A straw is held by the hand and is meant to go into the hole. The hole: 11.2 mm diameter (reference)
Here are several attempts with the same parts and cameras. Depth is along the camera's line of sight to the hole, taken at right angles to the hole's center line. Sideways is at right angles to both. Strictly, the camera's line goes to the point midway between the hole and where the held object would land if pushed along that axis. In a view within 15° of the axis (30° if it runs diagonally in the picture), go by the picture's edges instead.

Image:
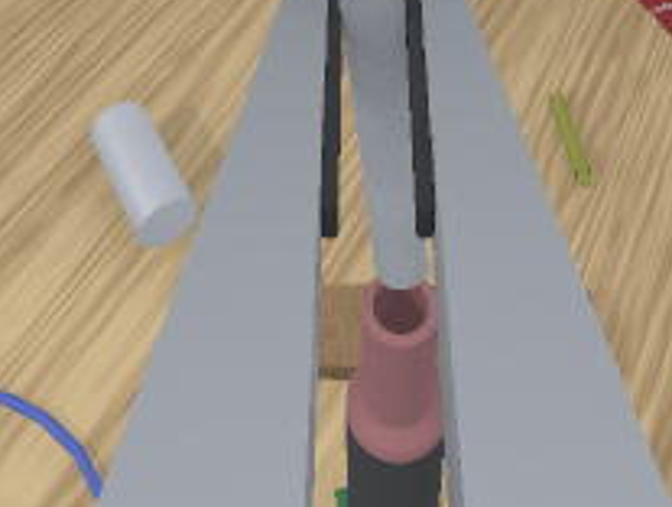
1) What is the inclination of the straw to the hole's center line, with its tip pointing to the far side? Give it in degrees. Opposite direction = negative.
-1
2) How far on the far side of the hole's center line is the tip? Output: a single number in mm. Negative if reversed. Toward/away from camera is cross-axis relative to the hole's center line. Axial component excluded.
2
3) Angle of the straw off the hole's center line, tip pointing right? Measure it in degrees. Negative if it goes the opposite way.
5
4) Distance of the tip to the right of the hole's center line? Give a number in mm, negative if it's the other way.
0
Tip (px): [401, 264]

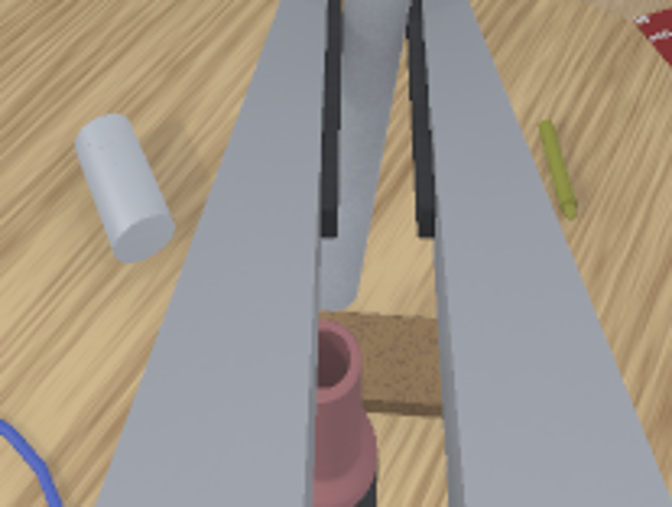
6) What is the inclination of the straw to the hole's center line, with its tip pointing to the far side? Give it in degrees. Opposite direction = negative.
-6
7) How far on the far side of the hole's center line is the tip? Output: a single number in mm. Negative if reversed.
4
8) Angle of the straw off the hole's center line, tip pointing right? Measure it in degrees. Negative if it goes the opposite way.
-7
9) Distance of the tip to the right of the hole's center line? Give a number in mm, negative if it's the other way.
2
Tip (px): [331, 285]

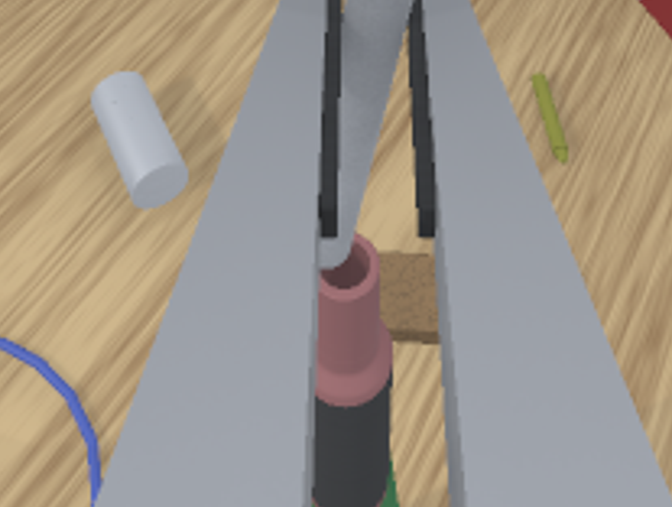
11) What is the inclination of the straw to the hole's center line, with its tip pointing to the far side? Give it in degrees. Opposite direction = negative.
1
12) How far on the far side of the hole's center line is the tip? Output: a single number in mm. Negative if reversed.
-7
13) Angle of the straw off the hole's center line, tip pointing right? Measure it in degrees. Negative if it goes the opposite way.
-8
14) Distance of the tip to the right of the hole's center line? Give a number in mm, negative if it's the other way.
-4
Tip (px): [324, 242]

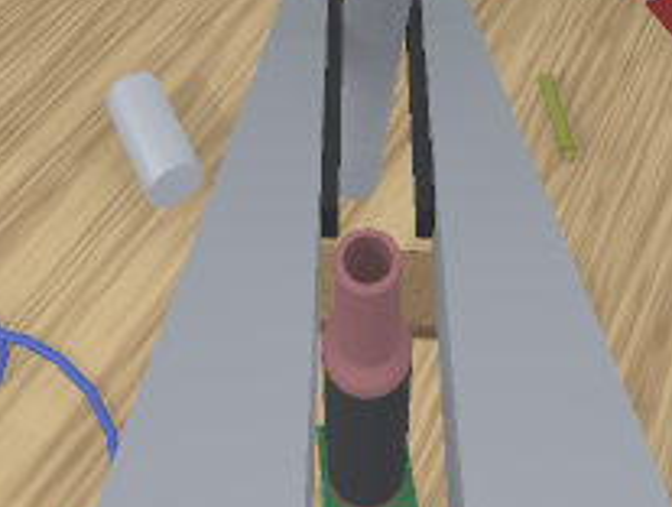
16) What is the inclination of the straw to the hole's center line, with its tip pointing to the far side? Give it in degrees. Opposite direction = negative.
15
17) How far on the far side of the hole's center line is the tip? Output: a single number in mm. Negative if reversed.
3
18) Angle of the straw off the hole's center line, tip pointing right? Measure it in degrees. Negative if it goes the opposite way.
-3
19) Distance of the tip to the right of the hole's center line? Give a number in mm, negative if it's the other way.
-3
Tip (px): [354, 174]

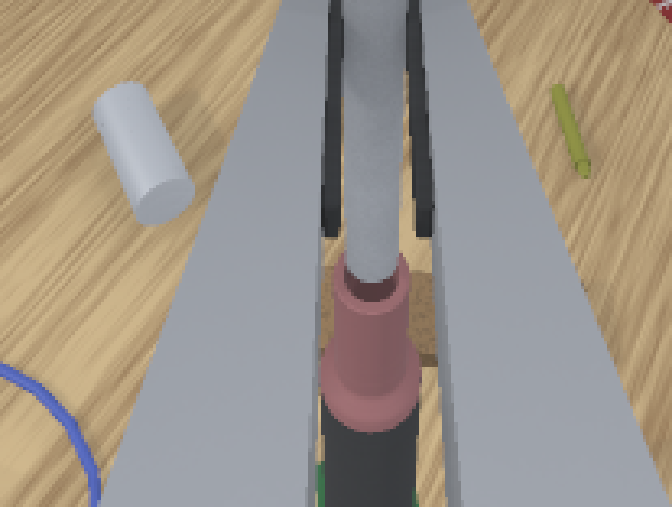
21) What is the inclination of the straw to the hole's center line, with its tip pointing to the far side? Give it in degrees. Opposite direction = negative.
0
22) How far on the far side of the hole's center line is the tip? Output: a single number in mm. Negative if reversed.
0
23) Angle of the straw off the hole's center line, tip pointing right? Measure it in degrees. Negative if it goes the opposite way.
0
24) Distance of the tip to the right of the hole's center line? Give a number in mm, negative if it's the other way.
0
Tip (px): [371, 256]

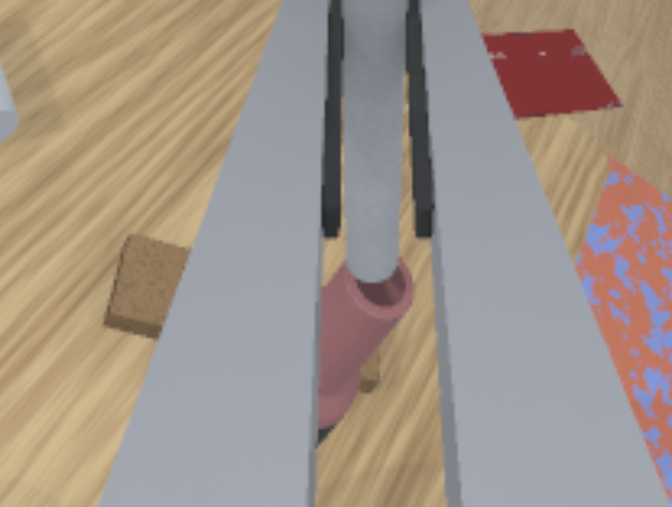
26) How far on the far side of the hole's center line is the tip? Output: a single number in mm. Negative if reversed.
-3
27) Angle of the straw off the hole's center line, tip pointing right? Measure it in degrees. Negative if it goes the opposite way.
19
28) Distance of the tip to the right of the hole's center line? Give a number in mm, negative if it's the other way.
-4
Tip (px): [371, 256]

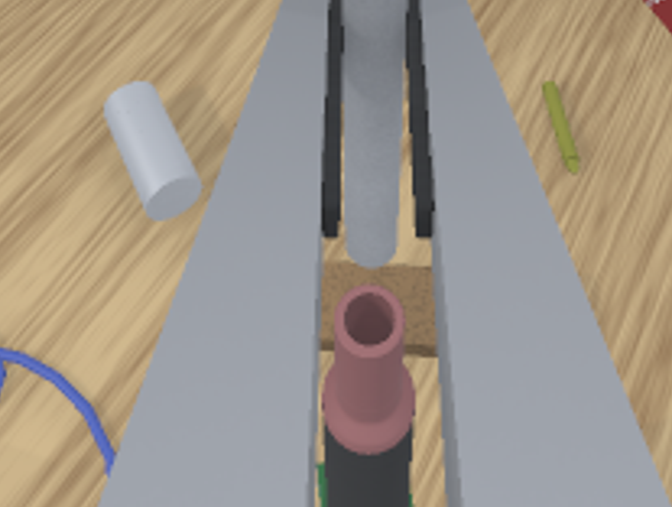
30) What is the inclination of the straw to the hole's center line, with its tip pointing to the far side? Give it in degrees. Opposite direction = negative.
0
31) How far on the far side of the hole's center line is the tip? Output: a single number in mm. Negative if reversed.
0
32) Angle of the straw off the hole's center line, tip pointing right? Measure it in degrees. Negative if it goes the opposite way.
0
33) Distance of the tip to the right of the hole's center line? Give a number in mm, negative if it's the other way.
0
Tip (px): [371, 242]

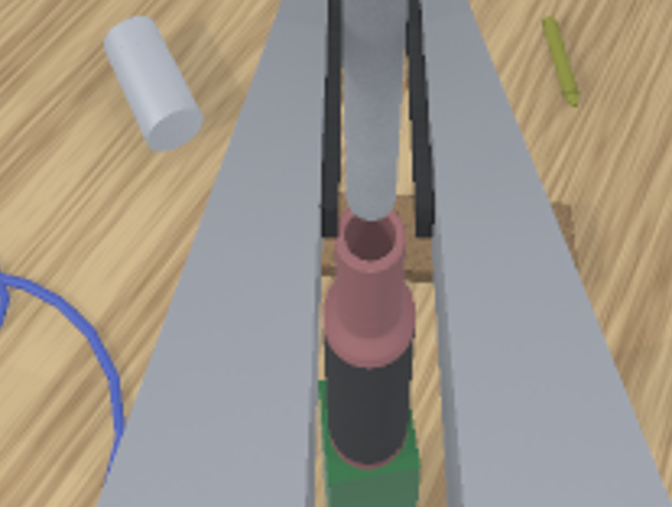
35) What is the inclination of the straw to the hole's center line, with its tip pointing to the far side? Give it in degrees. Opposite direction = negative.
6
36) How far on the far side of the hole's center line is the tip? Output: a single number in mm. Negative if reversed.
2
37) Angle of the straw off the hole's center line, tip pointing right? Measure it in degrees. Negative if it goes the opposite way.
0
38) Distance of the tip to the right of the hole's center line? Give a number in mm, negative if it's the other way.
0
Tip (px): [371, 195]
